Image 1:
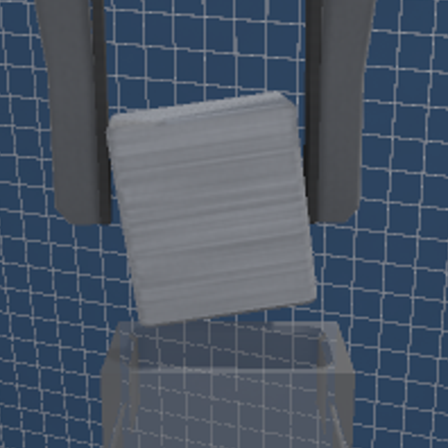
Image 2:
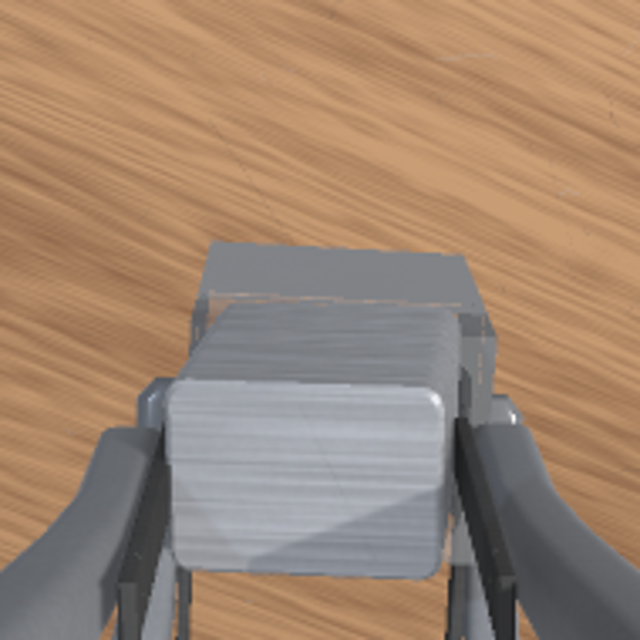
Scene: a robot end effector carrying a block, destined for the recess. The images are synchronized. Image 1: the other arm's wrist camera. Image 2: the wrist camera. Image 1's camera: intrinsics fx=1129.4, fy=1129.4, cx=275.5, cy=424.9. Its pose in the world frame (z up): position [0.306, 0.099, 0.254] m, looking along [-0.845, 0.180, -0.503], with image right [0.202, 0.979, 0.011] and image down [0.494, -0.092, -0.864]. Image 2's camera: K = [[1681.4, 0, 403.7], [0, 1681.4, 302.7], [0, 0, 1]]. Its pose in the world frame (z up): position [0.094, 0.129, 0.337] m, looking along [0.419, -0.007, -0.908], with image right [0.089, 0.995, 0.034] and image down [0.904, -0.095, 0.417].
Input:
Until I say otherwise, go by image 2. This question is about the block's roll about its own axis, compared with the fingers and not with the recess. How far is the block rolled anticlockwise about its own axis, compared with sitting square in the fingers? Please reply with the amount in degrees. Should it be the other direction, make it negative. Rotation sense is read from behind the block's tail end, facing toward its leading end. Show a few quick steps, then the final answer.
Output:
Across its leading end, its midline runs from (227, 384) to (453, 391)
Square in the fingers, that would run from (227, 384) to (453, 392)
So it's rolled about 0°
Final answer: 0

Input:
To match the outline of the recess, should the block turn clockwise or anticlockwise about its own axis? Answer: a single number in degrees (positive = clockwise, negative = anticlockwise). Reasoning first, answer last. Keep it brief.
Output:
Across its leading end, its midline runs from (227, 384) to (453, 391)
Matched to the recess, that would run from (227, 377) to (453, 398)
So it's rolled about 4° anticlockwise
Final answer: 4

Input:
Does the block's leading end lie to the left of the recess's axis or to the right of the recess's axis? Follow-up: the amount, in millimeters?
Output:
right, 0.5 mm

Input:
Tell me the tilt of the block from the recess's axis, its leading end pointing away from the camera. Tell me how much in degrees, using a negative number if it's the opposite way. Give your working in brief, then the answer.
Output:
Leading end at (339, 388)
20 mm back along its center line: (311, 462)
If it were straight, that would be at (344, 458)
The difference has a component of 2.4 px further from the camera
At about 11.09 px/mm, that's 2.4 / 11.09 = 0.2 mm
Its tail end leans asin(0.2 / 20) = 1° that way, so its leading end points nearer to the camera
Final answer: -1

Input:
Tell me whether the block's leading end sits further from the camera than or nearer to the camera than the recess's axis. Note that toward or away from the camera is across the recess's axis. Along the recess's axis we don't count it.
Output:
nearer

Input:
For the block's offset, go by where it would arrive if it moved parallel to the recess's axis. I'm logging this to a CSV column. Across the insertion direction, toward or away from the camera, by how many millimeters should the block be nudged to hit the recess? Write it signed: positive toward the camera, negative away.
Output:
-7.4

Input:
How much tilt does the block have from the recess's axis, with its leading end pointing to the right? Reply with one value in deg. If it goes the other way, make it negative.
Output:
8

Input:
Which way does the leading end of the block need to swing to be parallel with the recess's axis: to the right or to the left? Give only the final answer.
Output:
left

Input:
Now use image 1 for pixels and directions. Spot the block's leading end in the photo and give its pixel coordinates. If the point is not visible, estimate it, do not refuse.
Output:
(226, 299)

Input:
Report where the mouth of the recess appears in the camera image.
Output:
(228, 345)

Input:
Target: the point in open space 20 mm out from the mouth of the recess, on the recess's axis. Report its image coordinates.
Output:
(228, 188)

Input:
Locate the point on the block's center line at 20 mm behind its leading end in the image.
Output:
(203, 148)

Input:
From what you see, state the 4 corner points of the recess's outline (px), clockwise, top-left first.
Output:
(138, 326), (318, 327), (329, 366), (126, 366)

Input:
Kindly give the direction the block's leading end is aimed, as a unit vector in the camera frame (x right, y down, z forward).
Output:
[0.12, 0.92, 0.37]

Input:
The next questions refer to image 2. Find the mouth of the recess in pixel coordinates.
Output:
(337, 446)

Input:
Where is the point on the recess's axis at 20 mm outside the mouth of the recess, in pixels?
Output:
(341, 521)

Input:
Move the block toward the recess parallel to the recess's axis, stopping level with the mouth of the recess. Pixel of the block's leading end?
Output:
(338, 375)

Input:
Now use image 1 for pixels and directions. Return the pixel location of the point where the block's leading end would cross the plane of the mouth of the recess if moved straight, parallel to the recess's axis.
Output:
(226, 330)

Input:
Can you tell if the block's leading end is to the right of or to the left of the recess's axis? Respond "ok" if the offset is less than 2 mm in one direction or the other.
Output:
ok
